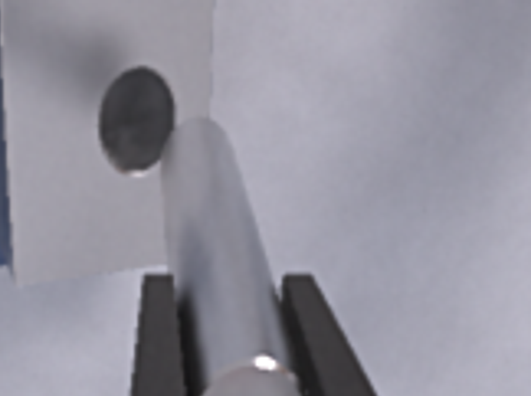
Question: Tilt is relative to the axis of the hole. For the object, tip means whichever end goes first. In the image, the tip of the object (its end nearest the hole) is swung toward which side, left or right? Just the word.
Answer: right
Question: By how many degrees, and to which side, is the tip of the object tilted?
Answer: 16.9° to the right
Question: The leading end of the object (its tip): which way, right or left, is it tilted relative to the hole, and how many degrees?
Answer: Right, 16.9°
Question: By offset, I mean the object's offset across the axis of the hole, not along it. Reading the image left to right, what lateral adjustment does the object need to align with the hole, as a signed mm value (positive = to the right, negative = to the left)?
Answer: -1.4 mm
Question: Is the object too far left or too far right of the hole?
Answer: right
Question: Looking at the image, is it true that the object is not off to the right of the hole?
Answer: No
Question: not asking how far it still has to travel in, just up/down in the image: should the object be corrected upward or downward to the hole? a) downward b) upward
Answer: a
